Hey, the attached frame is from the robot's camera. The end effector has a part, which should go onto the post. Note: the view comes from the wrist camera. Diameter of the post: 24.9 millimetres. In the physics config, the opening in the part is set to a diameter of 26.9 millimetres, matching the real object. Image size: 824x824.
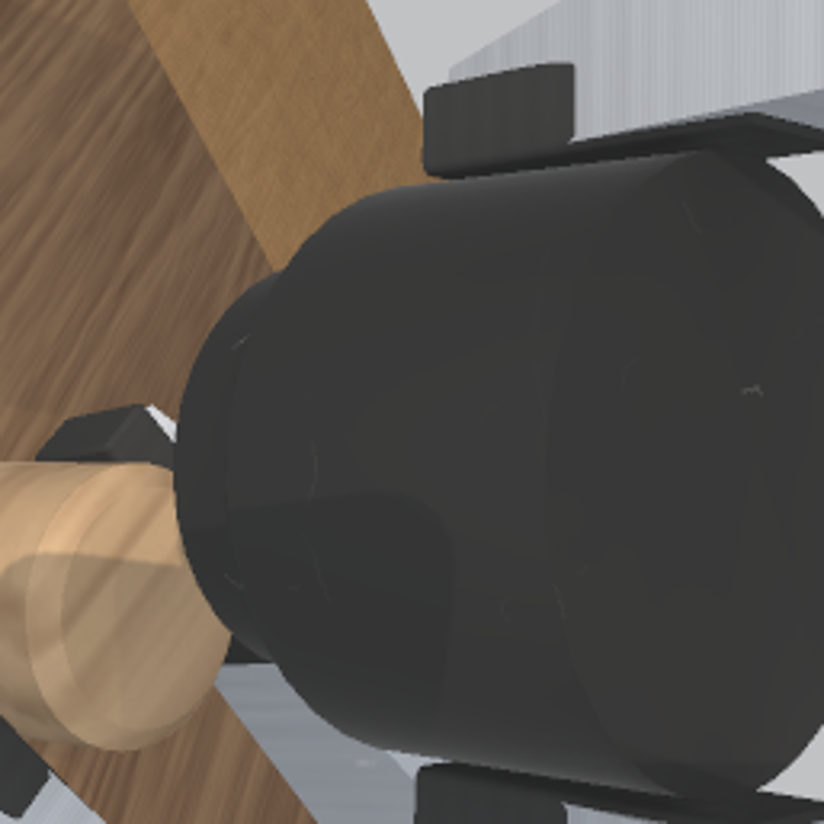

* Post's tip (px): (153, 607)
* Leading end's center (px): (327, 467)
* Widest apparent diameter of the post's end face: 243 px
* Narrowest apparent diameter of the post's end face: 172 px
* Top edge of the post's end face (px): (159, 486)
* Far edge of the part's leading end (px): (458, 479)
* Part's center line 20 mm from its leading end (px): (523, 471)
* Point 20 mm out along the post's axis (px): (334, 621)
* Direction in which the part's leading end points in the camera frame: [-0.77, -0.01, 0.64]
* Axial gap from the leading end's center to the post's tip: 18 mm
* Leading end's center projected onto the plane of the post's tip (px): (161, 465)
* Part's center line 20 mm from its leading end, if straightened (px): (537, 469)
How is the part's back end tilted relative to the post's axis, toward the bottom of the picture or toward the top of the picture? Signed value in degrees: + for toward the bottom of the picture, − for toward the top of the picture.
1
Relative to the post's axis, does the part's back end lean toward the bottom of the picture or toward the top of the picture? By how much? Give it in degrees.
1° down
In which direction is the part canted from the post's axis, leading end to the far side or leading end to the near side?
Far side
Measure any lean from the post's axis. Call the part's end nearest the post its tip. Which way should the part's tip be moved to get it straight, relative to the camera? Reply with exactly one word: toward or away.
toward
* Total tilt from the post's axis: 5°
